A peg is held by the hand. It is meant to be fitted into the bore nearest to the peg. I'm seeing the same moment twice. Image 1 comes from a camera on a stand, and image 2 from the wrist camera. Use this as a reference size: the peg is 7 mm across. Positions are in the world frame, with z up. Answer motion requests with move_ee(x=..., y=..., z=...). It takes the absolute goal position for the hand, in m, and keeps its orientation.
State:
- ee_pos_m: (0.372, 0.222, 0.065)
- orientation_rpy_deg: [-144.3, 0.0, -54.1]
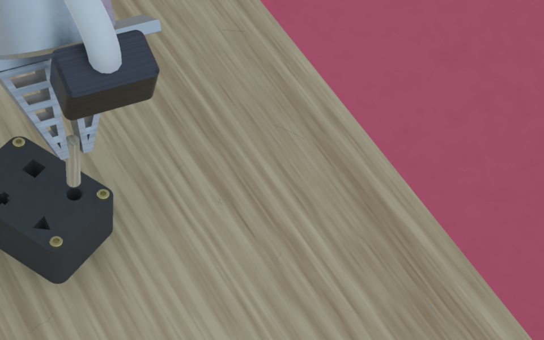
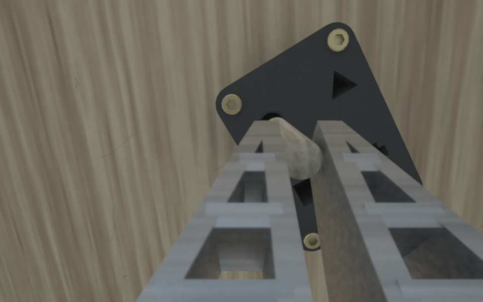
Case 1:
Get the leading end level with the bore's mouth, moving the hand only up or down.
move_ee(x=0.372, y=0.222, z=0.055)
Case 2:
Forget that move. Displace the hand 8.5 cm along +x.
move_ee(x=0.457, y=0.222, z=0.065)
